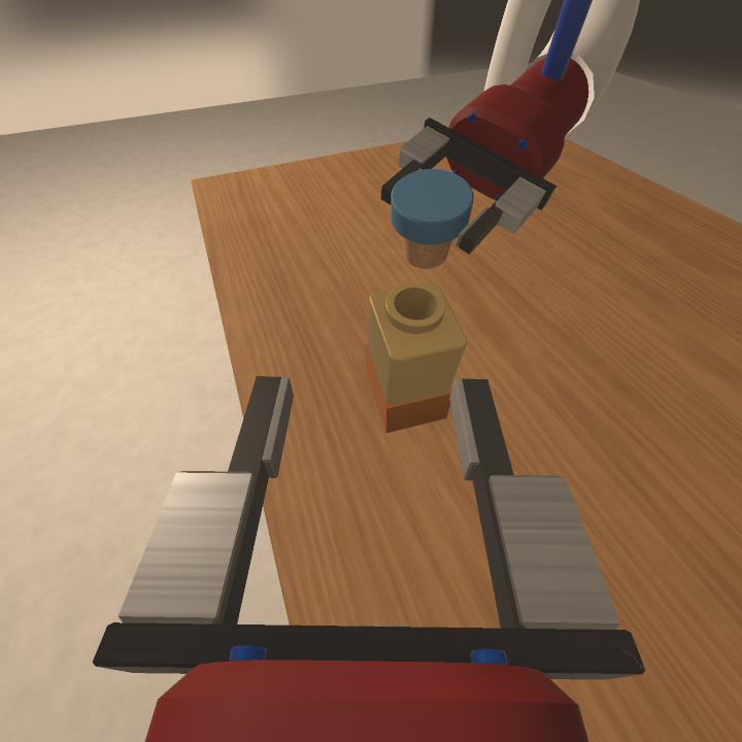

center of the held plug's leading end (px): (425, 252)
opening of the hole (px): (415, 303)
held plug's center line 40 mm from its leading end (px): (431, 196)
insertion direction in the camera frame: [-0.01, 0.54, 0.84]
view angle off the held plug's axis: 45°
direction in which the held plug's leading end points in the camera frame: [0.05, 0.46, 0.89]
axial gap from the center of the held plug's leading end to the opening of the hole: 43.9 mm
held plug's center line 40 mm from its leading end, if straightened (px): (435, 191)
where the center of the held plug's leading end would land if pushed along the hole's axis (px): (417, 301)
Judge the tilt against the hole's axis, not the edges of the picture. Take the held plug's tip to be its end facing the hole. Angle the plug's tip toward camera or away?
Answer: toward
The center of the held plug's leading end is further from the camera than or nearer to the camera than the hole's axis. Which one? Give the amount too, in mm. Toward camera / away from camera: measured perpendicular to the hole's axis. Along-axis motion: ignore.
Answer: further, 2.1 mm
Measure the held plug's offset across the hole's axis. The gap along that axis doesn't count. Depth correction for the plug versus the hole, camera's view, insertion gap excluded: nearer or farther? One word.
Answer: nearer
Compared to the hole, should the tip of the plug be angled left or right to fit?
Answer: Left.
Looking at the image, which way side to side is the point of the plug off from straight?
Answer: Right
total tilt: 7°
